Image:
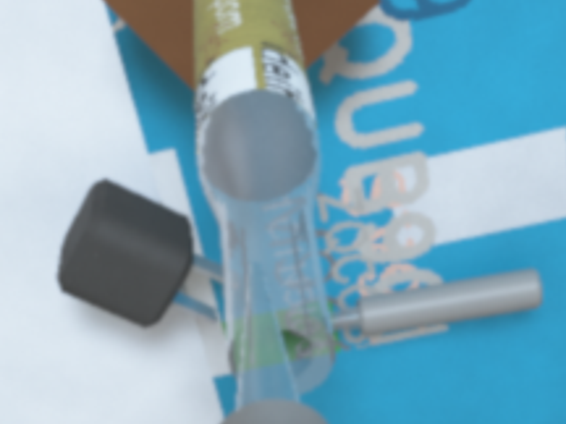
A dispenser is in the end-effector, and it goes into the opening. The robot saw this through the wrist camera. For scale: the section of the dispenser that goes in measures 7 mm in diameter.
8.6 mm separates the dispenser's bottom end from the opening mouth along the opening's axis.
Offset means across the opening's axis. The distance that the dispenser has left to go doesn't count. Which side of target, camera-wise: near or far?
Near.
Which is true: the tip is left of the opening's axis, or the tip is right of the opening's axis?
Left
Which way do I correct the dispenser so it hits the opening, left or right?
right
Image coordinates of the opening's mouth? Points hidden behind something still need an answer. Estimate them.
[281, 355]
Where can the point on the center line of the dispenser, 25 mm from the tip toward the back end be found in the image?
[268, 402]
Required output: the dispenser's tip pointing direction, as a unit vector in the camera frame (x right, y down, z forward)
[0.00, -0.63, 0.78]
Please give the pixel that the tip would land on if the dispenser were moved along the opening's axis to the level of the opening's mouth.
[251, 228]
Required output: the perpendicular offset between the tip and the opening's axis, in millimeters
18.7 mm
